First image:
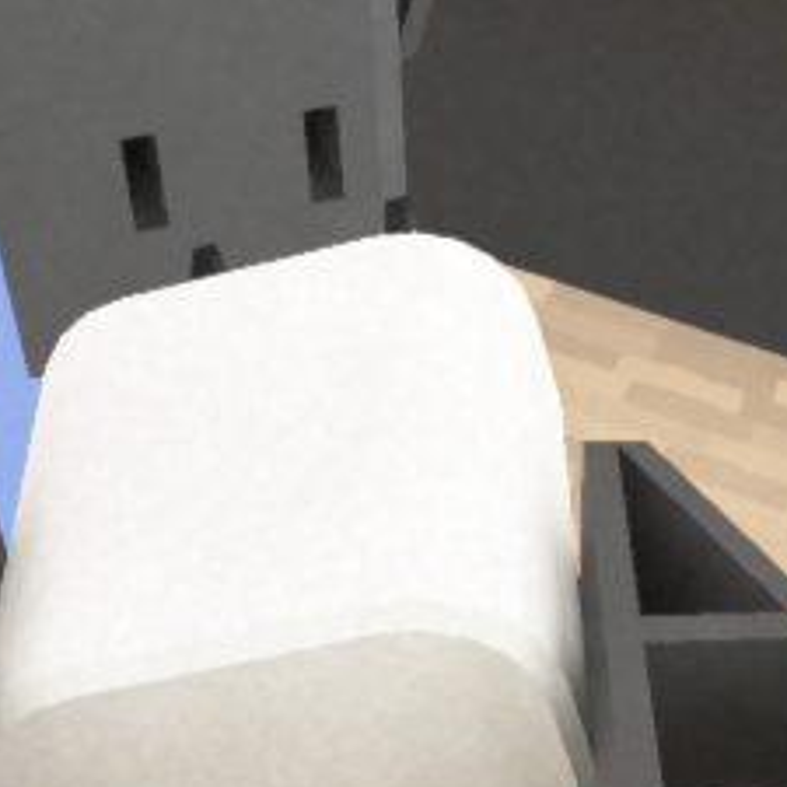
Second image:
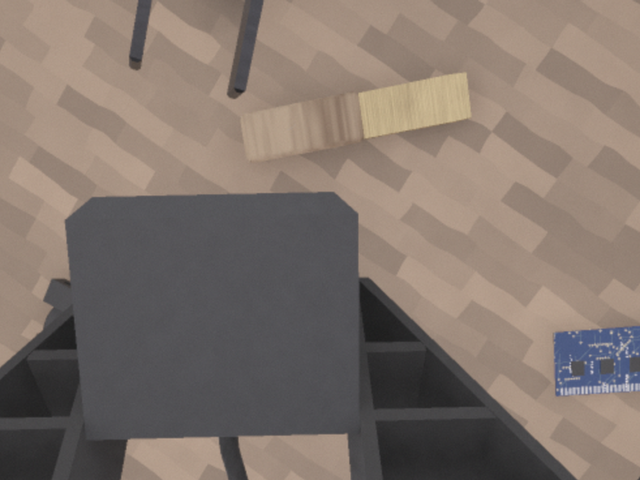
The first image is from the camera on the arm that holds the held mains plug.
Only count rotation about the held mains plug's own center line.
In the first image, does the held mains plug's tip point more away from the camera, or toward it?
away
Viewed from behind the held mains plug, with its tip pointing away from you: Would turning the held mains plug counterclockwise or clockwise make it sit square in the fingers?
clockwise
